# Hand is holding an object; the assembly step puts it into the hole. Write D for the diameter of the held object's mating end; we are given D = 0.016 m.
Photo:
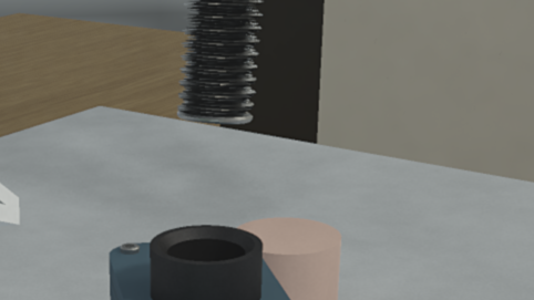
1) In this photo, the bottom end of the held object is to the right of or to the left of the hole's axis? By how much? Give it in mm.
right, 1 mm

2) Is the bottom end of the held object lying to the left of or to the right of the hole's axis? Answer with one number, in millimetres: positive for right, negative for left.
1

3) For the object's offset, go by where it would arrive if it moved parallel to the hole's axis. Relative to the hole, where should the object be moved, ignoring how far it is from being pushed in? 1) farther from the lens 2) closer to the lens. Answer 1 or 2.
1

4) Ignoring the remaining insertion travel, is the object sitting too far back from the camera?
No.

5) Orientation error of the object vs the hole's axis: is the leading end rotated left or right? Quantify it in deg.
left, 4°

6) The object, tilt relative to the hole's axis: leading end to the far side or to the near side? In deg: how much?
near side, 7°

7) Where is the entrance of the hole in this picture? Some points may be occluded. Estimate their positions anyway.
(206, 243)

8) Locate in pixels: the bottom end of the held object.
(214, 118)

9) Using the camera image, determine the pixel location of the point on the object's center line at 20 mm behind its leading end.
(222, 18)

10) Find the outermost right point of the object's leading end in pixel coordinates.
(249, 120)

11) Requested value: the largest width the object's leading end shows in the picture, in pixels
71 px

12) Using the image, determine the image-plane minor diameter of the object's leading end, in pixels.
9 px

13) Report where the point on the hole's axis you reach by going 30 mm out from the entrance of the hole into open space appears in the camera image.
(207, 110)

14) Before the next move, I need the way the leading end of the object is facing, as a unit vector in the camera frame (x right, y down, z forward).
[-0.04, 0.95, 0.30]

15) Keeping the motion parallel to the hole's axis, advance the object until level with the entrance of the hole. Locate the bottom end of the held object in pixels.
(212, 255)

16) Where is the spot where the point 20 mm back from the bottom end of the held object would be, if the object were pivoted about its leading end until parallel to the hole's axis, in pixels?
(215, 19)

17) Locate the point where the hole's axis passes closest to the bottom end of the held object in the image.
(207, 110)
